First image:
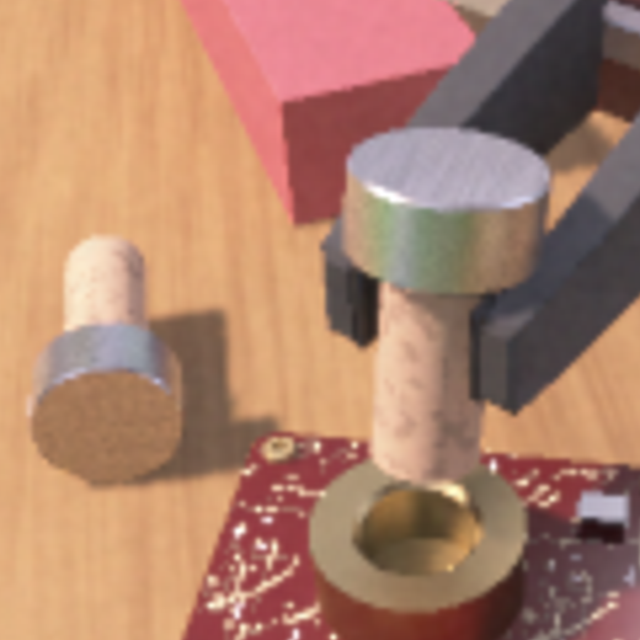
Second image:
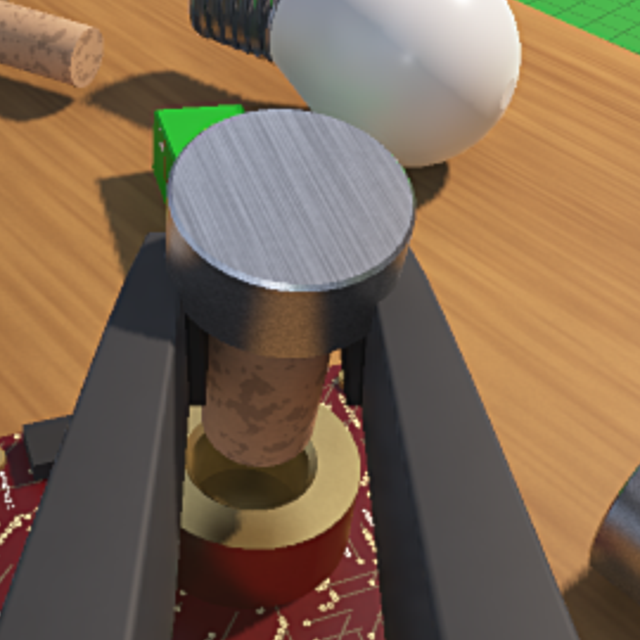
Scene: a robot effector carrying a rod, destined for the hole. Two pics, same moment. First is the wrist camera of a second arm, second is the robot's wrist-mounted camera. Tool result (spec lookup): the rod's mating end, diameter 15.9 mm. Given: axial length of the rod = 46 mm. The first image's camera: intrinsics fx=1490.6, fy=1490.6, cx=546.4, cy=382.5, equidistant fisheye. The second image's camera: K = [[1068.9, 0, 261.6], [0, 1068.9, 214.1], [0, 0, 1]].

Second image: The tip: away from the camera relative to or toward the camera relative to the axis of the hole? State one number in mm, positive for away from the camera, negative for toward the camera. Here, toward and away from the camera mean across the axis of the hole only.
-3.7

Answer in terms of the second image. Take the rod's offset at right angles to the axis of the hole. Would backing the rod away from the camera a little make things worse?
No

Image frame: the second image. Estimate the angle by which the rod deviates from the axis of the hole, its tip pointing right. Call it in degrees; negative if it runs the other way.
-1

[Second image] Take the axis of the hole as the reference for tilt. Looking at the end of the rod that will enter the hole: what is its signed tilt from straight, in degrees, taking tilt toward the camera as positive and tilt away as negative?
-12°

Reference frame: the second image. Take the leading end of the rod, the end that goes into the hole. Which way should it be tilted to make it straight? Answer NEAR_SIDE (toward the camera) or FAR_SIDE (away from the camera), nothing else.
NEAR_SIDE
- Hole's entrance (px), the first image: [417, 526]
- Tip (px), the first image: [425, 452]
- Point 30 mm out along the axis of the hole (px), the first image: [406, 378]
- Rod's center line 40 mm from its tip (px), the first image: [446, 203]
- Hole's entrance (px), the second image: [250, 457]
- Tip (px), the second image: [258, 415]
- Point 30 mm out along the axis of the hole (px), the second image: [268, 302]
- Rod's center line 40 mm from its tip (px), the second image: [287, 224]
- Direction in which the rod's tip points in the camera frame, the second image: [-0.08, 0.67, 0.73]
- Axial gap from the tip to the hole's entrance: 12.5 mm
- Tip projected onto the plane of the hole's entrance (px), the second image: [251, 476]
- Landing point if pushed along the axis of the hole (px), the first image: [429, 510]

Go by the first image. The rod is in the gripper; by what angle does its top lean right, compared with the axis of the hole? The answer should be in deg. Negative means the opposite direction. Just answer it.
7
